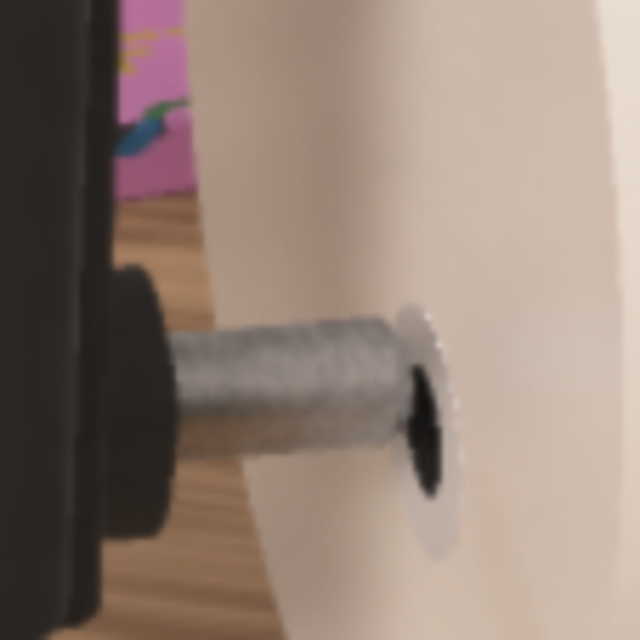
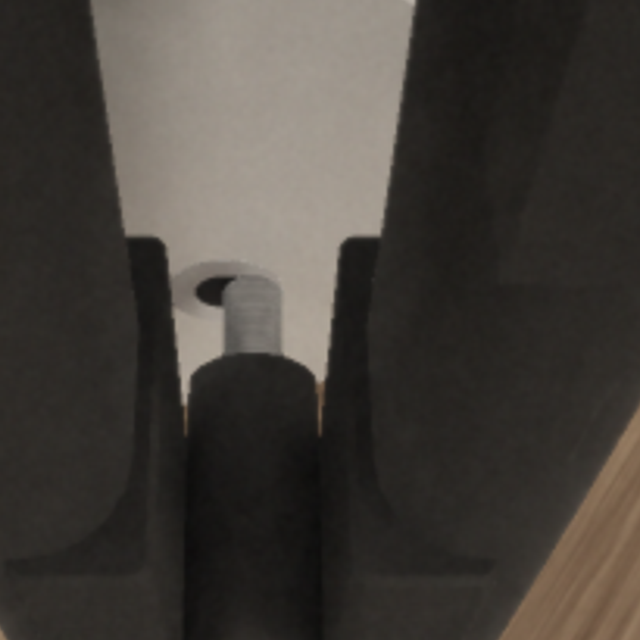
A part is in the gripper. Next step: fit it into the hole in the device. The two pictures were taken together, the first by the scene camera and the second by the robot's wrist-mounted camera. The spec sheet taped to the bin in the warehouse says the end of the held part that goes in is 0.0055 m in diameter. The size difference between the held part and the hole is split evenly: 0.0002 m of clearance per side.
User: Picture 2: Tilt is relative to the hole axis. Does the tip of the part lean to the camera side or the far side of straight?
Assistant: It leans to the far side, by 3°.

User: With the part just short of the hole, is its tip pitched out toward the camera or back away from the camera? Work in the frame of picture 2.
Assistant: Back away from the camera

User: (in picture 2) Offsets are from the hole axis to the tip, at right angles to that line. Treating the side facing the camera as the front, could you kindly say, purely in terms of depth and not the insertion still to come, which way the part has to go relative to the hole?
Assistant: Toward the back

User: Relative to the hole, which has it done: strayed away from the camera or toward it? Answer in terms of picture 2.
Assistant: toward

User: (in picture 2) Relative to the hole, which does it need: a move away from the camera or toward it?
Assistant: away

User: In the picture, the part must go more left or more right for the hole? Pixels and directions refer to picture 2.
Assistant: More left

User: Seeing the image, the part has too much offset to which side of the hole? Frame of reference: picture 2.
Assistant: The right
